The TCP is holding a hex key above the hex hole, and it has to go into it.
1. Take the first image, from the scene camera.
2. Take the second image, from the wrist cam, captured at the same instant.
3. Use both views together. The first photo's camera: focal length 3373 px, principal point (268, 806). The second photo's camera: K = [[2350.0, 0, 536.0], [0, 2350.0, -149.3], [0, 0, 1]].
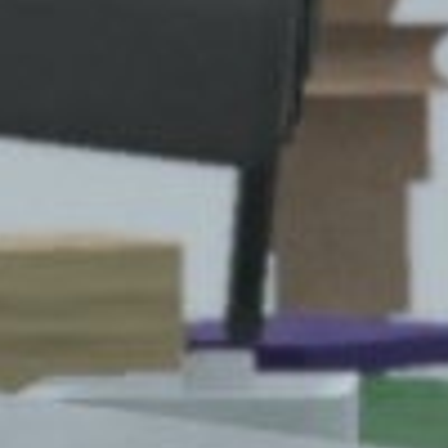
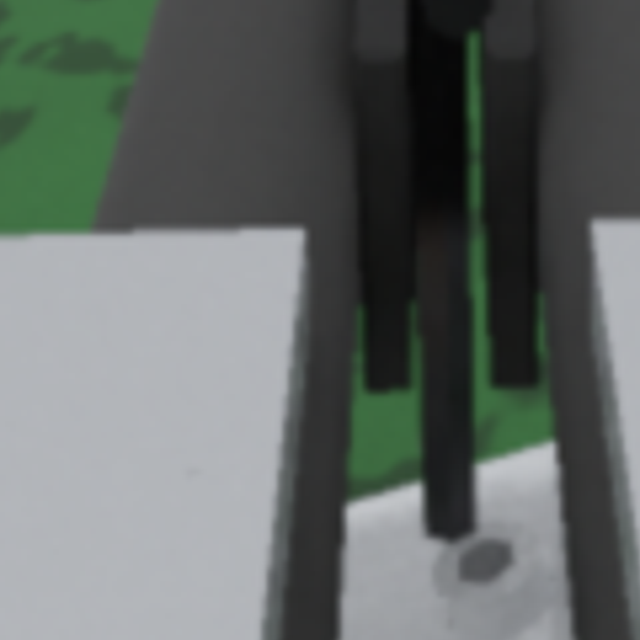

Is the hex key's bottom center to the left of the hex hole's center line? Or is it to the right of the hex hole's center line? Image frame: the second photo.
Left
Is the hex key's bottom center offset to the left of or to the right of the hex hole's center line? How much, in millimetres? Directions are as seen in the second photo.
1.2 mm left
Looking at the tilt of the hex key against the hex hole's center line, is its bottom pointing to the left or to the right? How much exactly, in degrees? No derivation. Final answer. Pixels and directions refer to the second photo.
18° left
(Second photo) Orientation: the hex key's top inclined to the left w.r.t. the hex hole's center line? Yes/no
No
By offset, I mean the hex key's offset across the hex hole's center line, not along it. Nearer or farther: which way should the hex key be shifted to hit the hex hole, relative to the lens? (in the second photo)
Nearer
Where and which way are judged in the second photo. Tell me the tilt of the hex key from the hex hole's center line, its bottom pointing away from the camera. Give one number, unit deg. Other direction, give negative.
-4
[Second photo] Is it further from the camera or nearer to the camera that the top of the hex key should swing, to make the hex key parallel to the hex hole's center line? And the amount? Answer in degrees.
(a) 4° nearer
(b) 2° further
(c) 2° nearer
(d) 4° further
a
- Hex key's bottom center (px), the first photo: (242, 338)
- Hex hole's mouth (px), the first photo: (217, 354)
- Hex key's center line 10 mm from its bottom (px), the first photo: (252, 228)
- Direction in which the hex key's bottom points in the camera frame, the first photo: [-0.09, 0.86, 0.49]
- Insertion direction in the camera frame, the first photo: [0.02, 0.98, 0.21]
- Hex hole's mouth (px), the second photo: (485, 561)
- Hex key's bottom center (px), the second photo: (449, 529)
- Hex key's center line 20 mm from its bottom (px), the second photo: (442, 209)
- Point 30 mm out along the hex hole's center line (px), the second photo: (310, 132)
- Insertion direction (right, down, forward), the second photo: [0.28, 0.85, 0.44]
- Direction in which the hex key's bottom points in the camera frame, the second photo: [0.01, 0.95, 0.31]
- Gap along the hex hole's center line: 1.2 mm
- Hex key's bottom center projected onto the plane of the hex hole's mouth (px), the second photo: (455, 544)
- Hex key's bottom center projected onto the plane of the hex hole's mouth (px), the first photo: (242, 352)
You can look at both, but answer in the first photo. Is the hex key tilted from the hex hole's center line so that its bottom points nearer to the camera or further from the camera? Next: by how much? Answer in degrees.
18° further
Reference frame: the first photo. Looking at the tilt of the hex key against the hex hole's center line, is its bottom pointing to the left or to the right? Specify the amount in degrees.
6° left
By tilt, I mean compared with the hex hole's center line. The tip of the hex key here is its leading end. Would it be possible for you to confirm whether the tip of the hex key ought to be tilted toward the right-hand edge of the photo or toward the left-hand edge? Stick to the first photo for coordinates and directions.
It ought to be tilted toward the right-hand edge.
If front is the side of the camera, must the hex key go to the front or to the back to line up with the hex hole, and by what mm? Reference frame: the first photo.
To the front, 1.4 mm.
